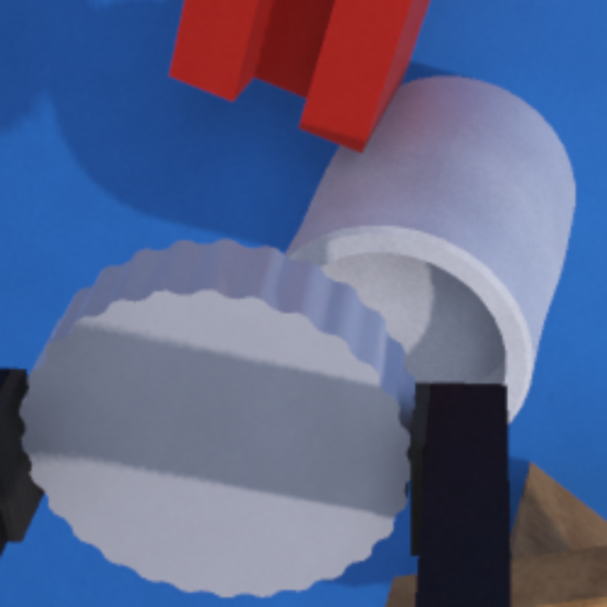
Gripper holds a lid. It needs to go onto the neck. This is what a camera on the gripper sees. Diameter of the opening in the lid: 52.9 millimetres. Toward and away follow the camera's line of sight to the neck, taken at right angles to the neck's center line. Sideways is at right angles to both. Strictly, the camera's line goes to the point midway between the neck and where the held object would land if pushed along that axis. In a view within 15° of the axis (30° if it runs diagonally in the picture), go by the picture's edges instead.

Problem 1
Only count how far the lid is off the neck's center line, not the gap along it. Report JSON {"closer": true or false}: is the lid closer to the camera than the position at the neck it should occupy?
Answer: {"closer": true}

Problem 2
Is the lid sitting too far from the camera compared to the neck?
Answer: No

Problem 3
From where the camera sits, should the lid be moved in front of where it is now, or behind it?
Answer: behind

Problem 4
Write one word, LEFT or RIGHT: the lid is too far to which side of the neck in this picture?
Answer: LEFT

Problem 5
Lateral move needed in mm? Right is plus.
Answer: 20.9 mm

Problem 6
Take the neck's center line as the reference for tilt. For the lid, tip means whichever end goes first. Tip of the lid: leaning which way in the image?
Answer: Left
